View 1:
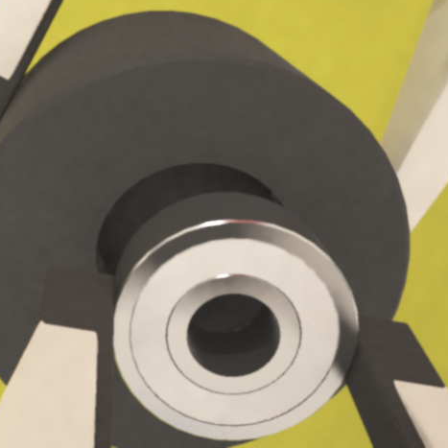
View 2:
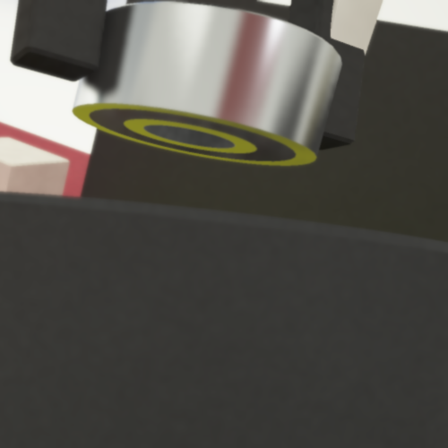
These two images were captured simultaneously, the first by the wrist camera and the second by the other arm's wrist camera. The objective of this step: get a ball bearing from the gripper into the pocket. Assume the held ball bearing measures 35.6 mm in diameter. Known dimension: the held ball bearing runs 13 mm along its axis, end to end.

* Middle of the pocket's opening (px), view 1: [194, 255]
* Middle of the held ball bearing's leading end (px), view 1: [222, 295]
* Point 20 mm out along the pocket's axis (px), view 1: [214, 317]
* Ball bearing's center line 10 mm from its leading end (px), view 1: [230, 325]
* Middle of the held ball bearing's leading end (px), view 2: [188, 136]
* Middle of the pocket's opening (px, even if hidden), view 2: [190, 226]
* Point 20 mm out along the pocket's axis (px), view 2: [208, 93]
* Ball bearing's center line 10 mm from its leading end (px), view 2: [205, 69]
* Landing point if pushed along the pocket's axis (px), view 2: [176, 224]
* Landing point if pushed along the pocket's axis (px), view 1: [208, 257]

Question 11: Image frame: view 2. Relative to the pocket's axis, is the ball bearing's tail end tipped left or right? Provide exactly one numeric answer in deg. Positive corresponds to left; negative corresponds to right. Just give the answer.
-7

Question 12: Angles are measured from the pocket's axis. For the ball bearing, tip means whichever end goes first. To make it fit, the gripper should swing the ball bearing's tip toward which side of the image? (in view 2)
Right

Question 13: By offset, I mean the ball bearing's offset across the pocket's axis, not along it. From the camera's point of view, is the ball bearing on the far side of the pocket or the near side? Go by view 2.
The near side

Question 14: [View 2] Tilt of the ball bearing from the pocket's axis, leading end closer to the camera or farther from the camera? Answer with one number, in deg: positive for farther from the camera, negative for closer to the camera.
1

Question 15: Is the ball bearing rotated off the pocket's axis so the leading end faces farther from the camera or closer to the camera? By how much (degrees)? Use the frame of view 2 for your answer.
Farther, 1°

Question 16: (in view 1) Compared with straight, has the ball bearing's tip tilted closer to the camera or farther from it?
Farther from the camera.

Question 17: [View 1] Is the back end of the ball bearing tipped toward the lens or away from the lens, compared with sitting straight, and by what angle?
Toward the lens, 6°
